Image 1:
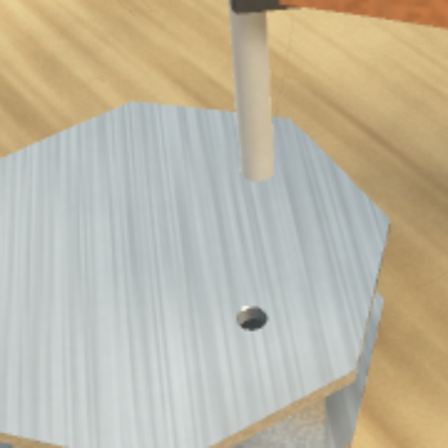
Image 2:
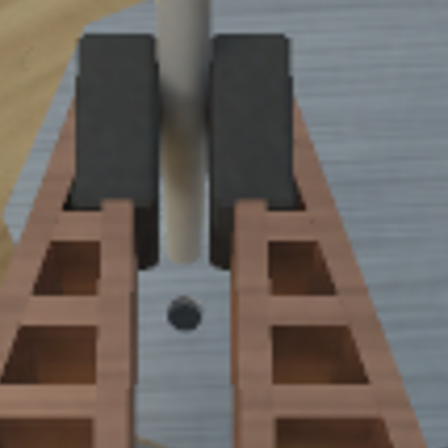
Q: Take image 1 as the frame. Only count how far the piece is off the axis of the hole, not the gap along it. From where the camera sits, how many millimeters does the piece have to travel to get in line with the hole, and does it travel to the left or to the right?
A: 2.3 mm, to the left
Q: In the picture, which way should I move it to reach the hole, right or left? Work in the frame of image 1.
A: left
